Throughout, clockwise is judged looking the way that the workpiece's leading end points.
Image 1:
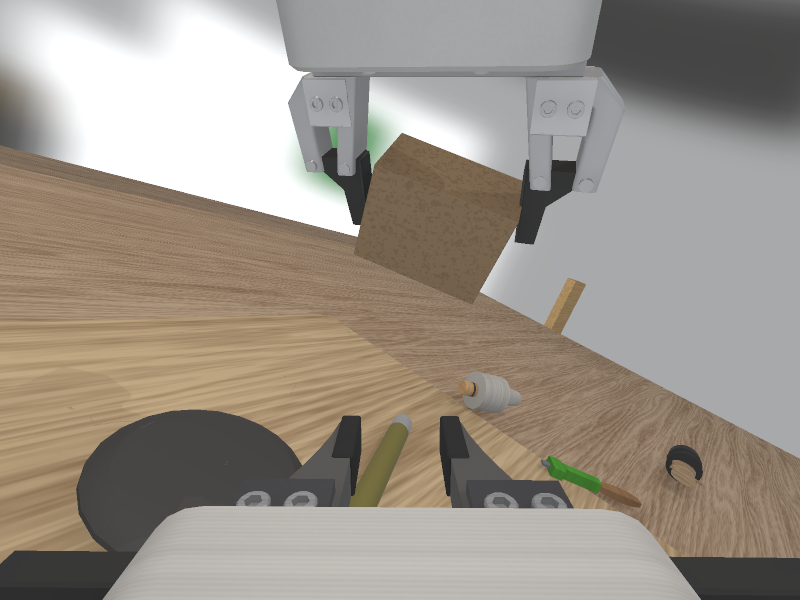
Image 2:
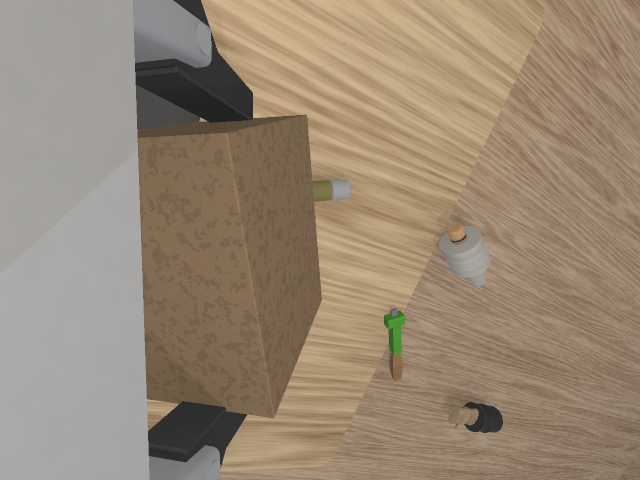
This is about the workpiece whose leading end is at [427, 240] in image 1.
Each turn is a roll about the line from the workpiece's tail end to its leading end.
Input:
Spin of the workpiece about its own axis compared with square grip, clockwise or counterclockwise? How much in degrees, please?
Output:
counterclockwise, 19°
